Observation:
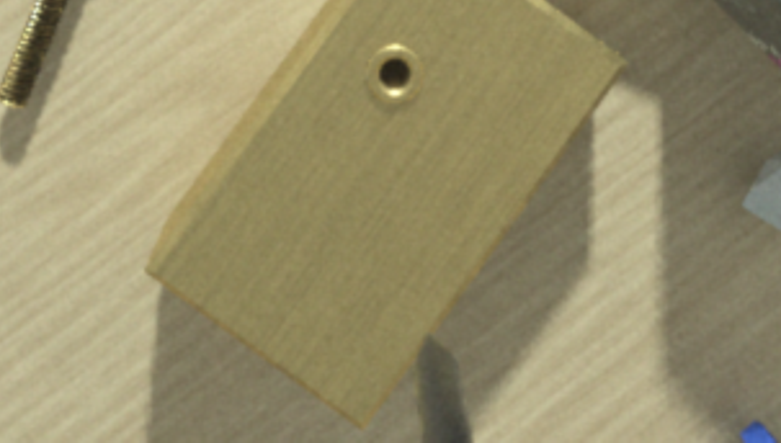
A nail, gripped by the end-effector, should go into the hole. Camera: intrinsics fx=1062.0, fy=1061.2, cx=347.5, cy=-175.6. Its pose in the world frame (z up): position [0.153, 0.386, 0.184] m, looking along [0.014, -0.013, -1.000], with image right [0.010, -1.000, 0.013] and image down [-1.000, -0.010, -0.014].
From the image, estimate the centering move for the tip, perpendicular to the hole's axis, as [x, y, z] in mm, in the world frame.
[12.1, -0.1, 0.0]

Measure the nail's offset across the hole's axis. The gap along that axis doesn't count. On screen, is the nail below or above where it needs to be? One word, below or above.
below

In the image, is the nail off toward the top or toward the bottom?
Bottom

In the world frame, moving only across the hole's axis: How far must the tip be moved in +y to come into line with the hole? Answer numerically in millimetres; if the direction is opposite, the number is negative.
-0.1

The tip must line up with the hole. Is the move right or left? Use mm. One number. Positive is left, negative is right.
-0.2

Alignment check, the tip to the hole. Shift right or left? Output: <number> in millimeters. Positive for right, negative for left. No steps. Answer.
0.2

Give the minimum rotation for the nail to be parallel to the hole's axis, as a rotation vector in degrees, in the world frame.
[0, 2, 0]

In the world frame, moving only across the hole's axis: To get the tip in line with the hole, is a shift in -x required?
no

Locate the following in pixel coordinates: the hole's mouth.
[394, 75]

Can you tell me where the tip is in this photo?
[429, 335]

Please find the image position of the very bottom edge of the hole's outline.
[394, 91]

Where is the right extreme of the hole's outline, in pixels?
[411, 75]

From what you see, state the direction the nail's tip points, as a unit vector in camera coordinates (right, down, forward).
[-0.01, -0.03, 1.00]

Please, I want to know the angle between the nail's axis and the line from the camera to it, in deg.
28 degrees

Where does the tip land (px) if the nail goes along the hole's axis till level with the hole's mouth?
[393, 149]
